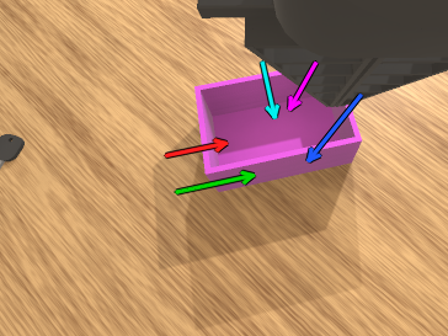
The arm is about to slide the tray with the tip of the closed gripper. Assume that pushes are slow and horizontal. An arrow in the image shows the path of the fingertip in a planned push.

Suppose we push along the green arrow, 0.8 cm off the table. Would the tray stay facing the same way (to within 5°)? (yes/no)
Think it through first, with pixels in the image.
The push goes from (177, 192) to (252, 175).
In the image, it goes mostly right.
The center of mass is at (277, 128). Projected to the push's height, it's at (277, 134).
The push's line passes below the center of mass.
Pushing right, below the center of mass, turns it counterclockwise.
Answer: no
